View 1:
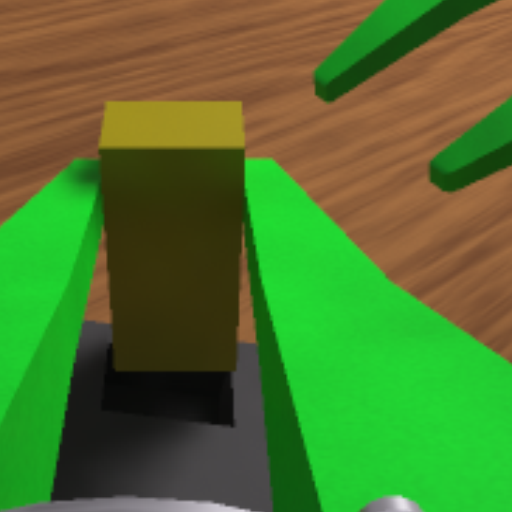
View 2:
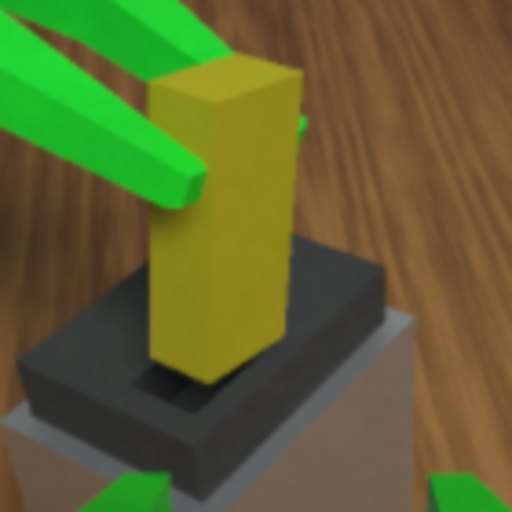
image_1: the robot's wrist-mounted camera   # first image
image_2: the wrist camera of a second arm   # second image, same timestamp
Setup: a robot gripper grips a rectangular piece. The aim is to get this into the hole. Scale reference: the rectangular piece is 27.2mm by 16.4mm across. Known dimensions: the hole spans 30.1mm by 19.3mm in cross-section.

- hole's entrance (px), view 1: (169, 383)
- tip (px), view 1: (176, 343)
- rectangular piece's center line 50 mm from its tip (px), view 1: (173, 168)
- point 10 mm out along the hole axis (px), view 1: (177, 354)
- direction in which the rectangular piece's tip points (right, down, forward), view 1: [0.00, 0.84, 0.54]
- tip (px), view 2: (218, 346)
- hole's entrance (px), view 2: (203, 362)
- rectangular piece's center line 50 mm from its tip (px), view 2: (226, 130)
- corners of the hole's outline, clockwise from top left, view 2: (128, 384), (211, 314), (275, 340), (194, 415)
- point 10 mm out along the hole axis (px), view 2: (198, 328)
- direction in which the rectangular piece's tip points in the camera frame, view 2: [-0.08, 0.82, 0.56]
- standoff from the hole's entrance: 7.3 mm
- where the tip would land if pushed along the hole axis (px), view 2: (222, 371)
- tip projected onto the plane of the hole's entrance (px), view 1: (170, 364)
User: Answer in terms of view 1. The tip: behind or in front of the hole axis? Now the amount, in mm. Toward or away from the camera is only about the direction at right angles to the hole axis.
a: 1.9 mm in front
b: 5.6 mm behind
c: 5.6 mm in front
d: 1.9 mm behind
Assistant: b
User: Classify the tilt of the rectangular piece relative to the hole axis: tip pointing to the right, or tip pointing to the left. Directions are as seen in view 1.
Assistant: right
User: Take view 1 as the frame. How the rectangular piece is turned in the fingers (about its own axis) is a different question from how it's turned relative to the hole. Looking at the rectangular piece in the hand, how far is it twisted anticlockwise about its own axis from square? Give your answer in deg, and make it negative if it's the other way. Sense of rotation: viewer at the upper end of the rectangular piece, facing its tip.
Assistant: 0
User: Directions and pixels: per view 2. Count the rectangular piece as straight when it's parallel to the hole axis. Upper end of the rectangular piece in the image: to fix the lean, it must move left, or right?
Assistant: left
